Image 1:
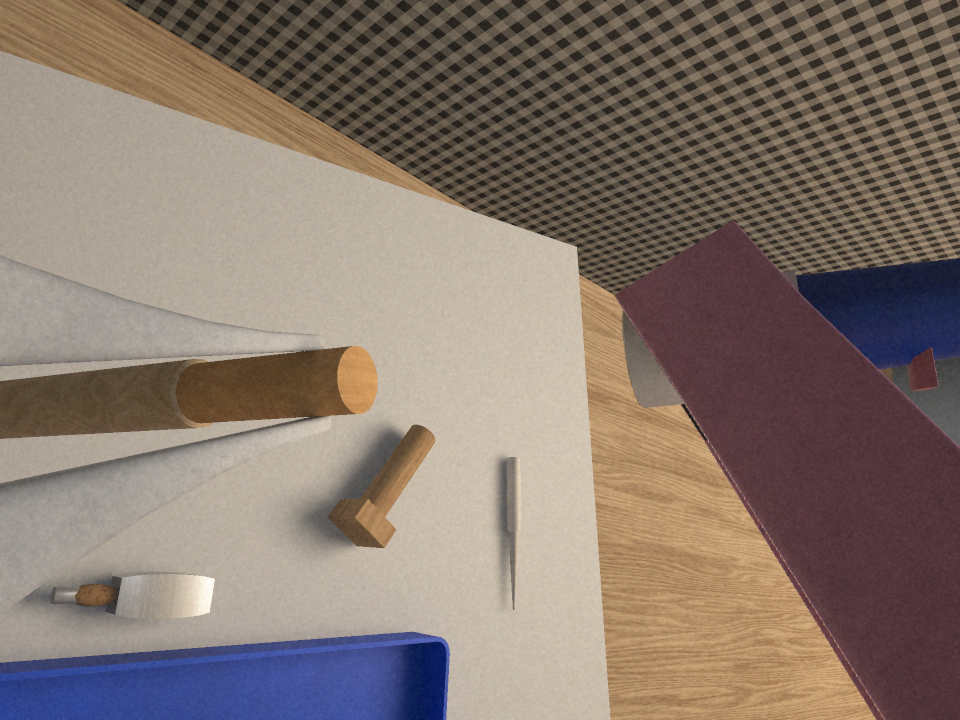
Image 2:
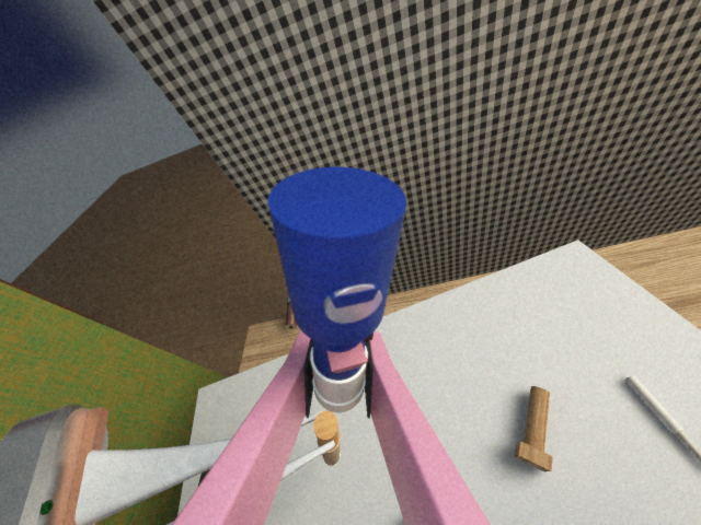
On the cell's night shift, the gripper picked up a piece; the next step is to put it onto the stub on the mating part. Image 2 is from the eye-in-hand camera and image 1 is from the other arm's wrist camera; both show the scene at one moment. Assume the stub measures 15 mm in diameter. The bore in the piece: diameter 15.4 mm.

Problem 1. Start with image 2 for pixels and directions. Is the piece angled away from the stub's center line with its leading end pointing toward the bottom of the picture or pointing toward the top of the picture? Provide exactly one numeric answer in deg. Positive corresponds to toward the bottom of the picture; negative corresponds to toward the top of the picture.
3
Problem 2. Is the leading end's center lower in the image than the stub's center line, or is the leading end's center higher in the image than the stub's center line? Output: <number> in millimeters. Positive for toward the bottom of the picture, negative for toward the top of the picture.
-4.5
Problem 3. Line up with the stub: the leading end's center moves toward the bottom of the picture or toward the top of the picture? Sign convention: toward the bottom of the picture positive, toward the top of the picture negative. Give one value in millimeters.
4.5
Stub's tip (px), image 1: (358, 379)
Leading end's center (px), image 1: (636, 350)
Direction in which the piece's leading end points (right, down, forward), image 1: [-0.91, 0.13, 0.40]
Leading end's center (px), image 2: (339, 384)
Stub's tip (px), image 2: (325, 424)
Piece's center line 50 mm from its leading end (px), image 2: (338, 323)
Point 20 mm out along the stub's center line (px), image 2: (324, 416)
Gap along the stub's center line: 59.1 mm
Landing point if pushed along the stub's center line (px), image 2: (339, 416)
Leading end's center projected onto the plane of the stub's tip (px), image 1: (381, 373)
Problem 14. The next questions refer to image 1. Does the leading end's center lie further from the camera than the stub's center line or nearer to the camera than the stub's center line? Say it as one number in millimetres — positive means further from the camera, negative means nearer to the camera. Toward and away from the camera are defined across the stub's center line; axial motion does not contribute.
9.3
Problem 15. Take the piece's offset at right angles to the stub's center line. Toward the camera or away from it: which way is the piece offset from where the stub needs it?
Away
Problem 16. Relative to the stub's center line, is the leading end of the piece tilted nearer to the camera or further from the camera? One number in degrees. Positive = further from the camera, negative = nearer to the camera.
-1
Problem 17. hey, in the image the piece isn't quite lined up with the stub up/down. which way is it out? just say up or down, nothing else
up
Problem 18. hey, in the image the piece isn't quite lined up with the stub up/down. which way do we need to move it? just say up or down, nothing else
down
